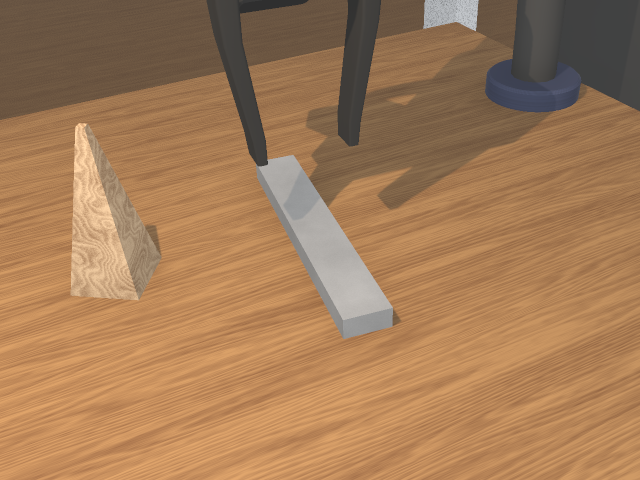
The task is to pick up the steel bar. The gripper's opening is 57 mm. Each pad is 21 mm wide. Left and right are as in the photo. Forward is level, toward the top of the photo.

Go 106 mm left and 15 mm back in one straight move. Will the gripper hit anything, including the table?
Yes.
